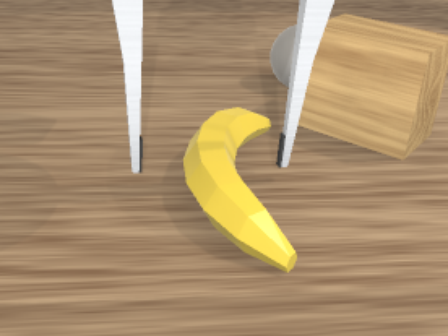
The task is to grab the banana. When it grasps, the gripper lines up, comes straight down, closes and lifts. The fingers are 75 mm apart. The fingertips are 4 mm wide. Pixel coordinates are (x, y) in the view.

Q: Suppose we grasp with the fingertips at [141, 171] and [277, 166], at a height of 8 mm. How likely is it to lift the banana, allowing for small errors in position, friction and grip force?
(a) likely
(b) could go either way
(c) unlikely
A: a
